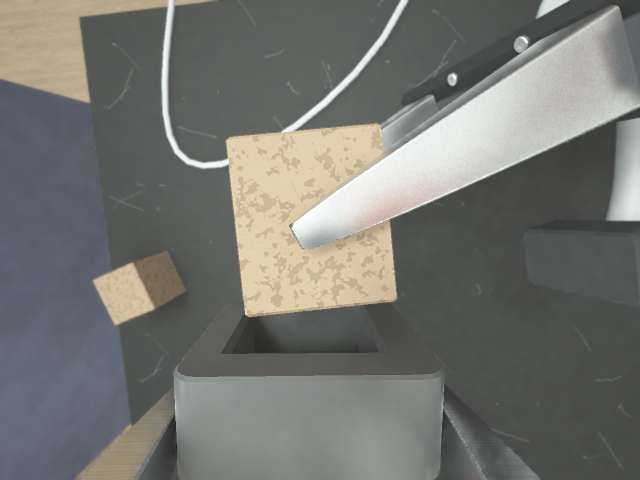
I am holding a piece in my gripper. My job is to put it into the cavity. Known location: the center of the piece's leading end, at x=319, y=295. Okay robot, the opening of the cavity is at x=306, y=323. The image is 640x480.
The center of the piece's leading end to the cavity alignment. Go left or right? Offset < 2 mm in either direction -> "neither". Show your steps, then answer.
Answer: Leading end at x=319, y=295, cavity at x=306, y=323
Gap along the axis ≈ 11.6 mm
Pushed straight in, it lands at x=319, y=328
Its miss has a component of 13.1 px right
Scale that way ≈ 2.88 px/mm
Offset = 13.1 / 2.88 = 4.5 mm
Answer: left

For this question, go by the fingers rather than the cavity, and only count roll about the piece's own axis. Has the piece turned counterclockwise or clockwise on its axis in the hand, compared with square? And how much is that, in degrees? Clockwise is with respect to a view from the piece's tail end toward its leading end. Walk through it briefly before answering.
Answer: Across its leading end, its midline runs from x=259, y=301 to x=378, y=288
Square in the fingers, that would run from x=259, y=304 to x=373, y=286
So it's rolled about 14° clockwise
Answer: 14° clockwise

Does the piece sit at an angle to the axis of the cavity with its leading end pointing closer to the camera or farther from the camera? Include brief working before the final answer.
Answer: If it were straight, the piece would be seen about 74° from end-on
It's seen about 79° from end-on
Its tail end leans 79 - 74 = 5° farther from the camera, so its leading end points closer to the camera
Answer: closer

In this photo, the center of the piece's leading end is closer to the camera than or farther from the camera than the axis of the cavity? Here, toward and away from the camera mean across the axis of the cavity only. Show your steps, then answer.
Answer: Leading end at x=319, y=295, cavity at x=306, y=323
Gap along the axis ≈ 11.6 mm
Pushed straight in, it lands at x=319, y=328
Its miss has a component of 5.1 px closer to the camera
Scale that way ≈ 1.04 px/mm
Offset = 5.1 / 1.04 = 4.9 mm
Answer: closer

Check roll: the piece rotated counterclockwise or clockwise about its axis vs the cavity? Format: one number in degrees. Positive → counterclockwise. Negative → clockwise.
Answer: 0
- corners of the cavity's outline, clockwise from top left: x=253, y=305, x=359, y=304, x=380, y=349, x=229, y=350
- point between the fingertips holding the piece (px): x=279, y=229
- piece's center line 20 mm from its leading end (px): x=313, y=236
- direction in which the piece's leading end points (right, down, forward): [0.10, 0.99, 0.04]
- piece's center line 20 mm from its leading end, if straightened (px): x=319, y=236
